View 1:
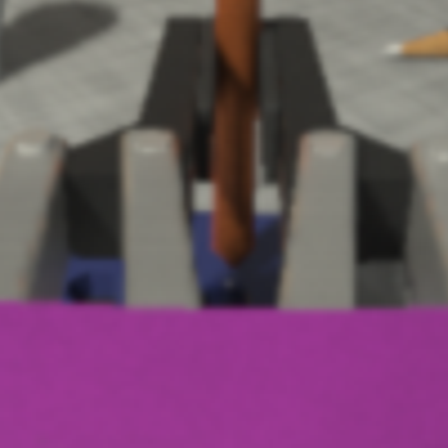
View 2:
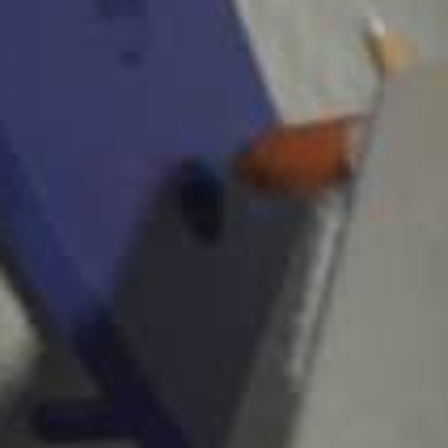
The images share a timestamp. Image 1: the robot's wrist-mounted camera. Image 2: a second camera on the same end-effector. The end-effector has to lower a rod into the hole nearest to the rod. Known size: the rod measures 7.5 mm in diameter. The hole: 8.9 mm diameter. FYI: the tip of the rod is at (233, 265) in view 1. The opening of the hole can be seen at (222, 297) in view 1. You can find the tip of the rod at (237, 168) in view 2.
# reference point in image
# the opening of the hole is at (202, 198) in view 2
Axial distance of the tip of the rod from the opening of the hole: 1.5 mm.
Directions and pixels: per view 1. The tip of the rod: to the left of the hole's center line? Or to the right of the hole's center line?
Right

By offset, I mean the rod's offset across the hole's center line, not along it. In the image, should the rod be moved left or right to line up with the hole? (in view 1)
Left

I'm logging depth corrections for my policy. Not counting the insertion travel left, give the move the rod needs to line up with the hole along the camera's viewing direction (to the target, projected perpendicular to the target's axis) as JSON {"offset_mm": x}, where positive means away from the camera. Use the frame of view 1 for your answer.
{"offset_mm": -7.6}

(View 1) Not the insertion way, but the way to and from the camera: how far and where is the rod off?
7.6 mm too far from the camera
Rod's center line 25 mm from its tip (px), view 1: (235, 150)
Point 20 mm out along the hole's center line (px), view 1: (221, 206)
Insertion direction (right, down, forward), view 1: [0.01, 0.93, 0.36]
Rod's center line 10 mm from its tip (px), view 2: (314, 155)
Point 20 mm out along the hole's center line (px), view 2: (368, 168)
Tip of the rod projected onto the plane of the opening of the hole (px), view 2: (226, 170)
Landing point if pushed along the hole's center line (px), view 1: (233, 271)
